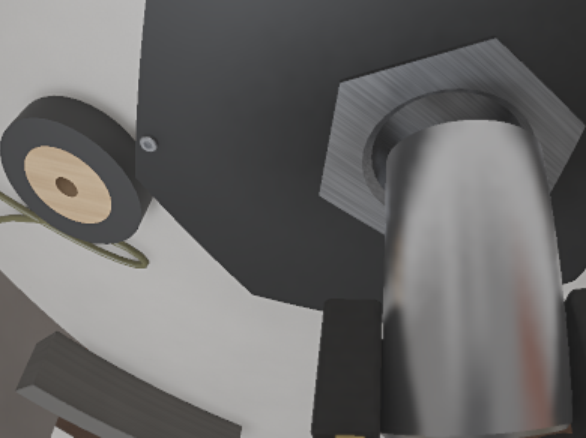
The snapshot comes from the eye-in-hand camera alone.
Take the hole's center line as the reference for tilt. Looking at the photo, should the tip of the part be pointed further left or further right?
It should be pointed further left.
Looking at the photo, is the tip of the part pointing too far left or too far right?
It's pointing too far right.
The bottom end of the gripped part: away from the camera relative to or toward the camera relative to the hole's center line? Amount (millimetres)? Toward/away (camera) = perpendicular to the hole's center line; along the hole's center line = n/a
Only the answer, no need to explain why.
Toward, 6.2 mm
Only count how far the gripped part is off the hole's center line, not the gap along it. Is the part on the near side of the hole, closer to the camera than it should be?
Yes
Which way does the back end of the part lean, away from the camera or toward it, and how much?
Away from the camera, 19.8 degrees.
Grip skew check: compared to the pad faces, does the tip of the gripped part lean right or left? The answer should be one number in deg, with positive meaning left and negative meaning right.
-1.0
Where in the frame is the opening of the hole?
(450,163)
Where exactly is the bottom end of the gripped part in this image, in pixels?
(464,163)
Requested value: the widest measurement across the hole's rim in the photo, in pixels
157 px
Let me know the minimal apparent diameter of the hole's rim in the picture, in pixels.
118 px
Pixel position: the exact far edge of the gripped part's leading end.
(472,196)
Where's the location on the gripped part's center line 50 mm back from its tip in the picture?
(475,426)
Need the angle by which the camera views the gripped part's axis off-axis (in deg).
61.5°
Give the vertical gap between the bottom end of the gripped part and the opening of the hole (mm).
7.8 mm
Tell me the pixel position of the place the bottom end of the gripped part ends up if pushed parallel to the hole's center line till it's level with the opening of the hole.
(459,139)
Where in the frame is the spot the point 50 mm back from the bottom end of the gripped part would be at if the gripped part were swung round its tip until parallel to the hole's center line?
(505,406)
